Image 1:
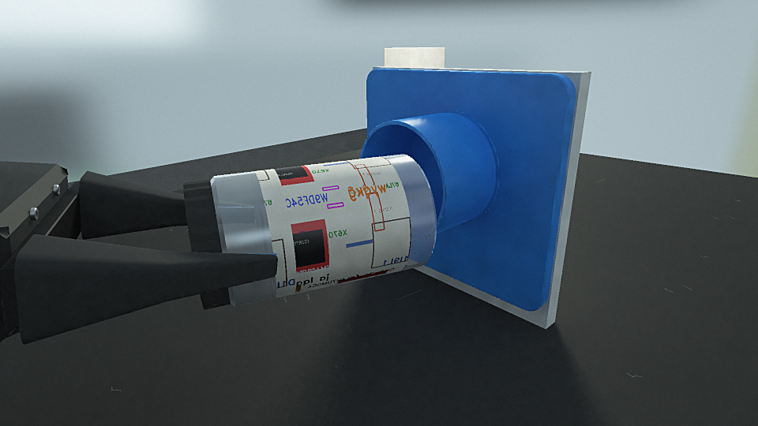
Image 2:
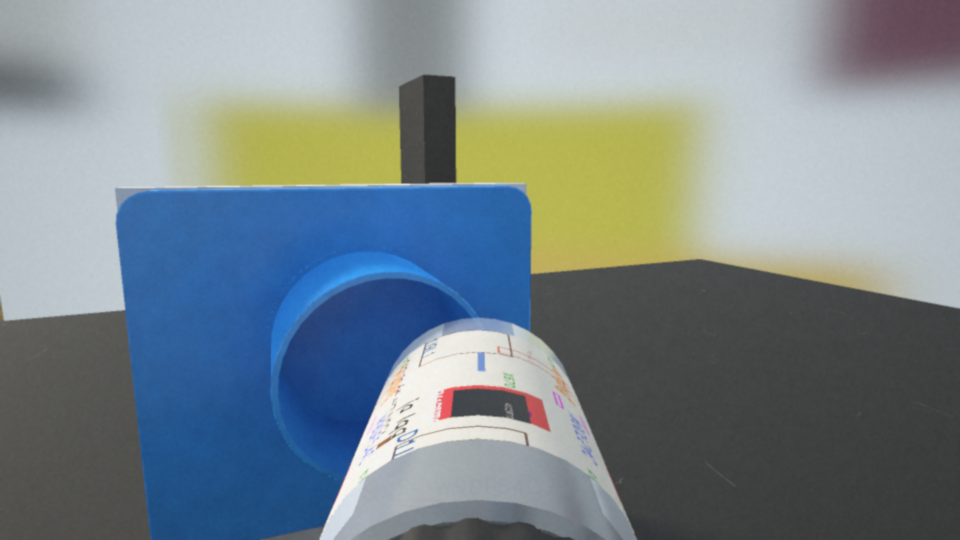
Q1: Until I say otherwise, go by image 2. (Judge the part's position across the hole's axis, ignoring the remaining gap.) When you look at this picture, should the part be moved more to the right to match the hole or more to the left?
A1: left
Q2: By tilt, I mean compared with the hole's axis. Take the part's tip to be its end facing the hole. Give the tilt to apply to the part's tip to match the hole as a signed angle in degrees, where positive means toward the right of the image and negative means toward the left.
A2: -20°
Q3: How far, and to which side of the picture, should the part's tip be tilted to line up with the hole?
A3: 20° to the left
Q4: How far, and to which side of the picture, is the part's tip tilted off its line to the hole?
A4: 20° to the right
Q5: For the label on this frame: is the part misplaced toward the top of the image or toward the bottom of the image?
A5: Bottom
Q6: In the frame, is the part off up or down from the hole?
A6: down
